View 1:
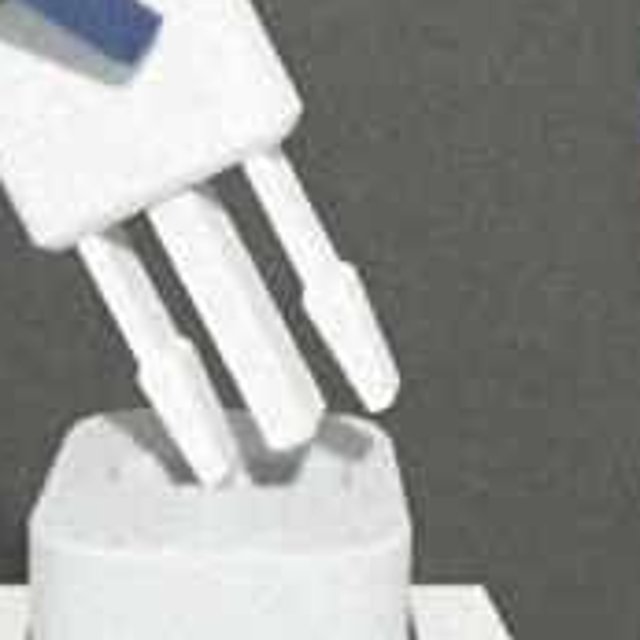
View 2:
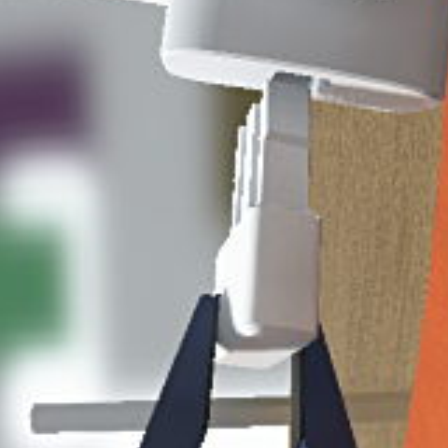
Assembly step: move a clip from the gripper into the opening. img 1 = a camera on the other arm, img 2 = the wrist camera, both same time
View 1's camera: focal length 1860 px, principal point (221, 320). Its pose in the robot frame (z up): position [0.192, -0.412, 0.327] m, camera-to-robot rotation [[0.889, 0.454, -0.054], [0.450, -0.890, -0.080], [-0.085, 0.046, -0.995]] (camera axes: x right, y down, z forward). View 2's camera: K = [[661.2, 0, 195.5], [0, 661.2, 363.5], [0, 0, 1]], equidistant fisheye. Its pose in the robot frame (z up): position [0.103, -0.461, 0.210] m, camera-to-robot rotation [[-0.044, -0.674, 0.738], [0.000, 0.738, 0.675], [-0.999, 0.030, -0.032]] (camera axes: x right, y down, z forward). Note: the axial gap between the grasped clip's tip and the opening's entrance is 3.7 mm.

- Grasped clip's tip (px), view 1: (302, 432)
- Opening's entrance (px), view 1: (231, 472)
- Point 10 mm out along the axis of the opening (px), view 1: (232, 338)
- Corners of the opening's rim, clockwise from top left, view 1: (116, 456), (349, 460), (352, 488), (107, 484)
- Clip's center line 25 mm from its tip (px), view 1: (139, 120)
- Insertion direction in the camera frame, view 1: [-0.01, 0.98, 0.20]
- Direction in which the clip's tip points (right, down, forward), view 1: [0.46, 0.88, 0.13]
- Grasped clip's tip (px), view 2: (272, 110)
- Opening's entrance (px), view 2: (296, 84)
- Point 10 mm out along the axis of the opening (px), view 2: (286, 154)
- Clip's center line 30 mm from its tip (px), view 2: (262, 306)
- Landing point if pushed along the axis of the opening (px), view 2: (276, 86)
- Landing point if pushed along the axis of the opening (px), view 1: (302, 482)
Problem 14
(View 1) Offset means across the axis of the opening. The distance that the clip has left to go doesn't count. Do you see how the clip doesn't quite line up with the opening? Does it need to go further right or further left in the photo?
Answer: It needs to go further left.
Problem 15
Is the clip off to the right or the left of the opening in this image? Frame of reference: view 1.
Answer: The right
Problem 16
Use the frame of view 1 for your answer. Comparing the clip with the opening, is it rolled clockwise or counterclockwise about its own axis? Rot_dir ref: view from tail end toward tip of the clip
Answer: Clockwise
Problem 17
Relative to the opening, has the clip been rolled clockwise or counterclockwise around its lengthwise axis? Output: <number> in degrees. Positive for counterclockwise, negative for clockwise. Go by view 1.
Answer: -9
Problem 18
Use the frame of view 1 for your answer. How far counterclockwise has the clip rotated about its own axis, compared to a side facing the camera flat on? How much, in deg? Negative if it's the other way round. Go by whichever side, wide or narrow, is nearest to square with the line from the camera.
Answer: -15
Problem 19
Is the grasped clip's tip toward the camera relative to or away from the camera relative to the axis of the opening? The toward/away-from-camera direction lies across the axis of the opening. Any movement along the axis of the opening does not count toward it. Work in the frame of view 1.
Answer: Toward
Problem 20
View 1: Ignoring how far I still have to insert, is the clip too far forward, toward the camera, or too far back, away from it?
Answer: It's too far forward.
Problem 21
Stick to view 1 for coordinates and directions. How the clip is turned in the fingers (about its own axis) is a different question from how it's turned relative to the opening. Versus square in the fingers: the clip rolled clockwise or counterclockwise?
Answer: Clockwise
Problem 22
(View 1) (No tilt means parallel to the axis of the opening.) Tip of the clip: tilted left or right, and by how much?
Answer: Right by 28°
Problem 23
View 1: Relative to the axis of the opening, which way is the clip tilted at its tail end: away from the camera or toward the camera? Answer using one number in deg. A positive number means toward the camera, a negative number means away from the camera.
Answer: -3
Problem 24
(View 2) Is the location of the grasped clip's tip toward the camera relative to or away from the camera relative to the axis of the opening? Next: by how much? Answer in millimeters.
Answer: Away, 5 mm
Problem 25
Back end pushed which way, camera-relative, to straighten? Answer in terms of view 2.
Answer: Away from the camera.
